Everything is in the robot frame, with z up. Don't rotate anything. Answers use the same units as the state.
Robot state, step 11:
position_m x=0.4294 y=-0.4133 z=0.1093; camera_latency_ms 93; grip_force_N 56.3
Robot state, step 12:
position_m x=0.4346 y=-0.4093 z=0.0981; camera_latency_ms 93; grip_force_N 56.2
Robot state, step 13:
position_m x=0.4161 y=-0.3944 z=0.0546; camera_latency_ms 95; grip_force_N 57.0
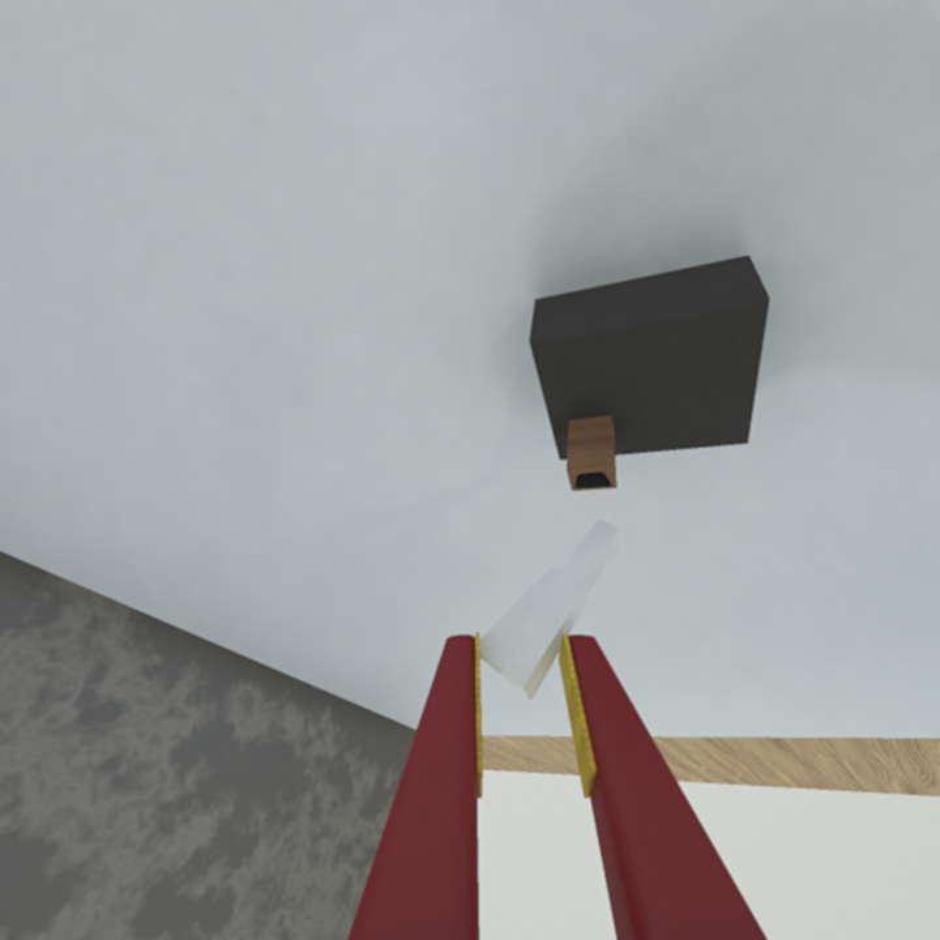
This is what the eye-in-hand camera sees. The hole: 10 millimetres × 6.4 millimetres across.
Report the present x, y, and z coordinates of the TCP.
x=0.4161 y=-0.3944 z=0.0546
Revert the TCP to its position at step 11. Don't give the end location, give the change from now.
x=0.0133 y=-0.0189 z=0.0547
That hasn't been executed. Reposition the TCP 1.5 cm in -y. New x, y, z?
x=0.4161 y=-0.4094 z=0.0546
